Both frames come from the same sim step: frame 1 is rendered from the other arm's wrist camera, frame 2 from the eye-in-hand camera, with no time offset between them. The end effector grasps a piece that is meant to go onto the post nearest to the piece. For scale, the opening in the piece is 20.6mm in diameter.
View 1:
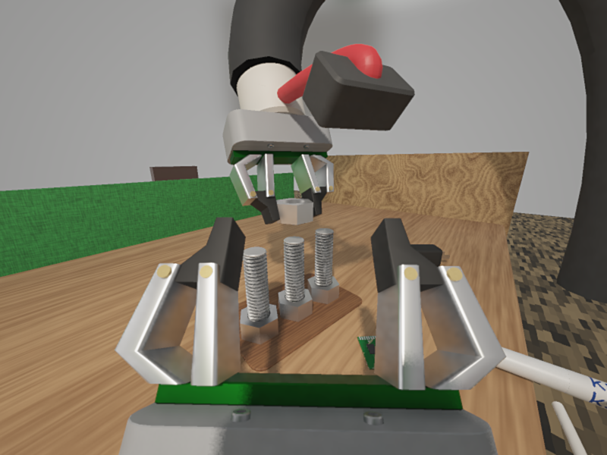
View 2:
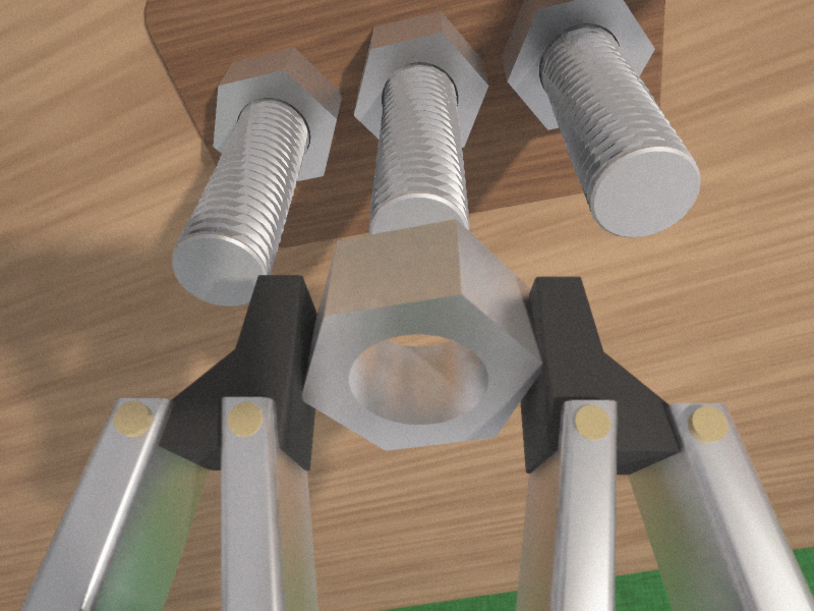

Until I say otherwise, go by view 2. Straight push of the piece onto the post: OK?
Yes. It's lined up and straight, so slide it straight on.
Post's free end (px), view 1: (293, 239)
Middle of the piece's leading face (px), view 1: (293, 219)
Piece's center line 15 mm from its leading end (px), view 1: (293, 203)
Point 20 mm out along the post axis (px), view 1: (293, 218)
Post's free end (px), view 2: (419, 237)
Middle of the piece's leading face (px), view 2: (418, 304)
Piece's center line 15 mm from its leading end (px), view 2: (418, 372)
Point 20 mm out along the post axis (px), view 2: (418, 308)
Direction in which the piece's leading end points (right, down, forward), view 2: [0.02, -0.68, 0.74]
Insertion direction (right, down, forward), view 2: [0.02, -0.68, 0.74]
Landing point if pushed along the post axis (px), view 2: (419, 236)
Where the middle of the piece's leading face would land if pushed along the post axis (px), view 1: (293, 239)

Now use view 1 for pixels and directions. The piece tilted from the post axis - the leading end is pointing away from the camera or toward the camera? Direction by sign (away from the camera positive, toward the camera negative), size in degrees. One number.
0
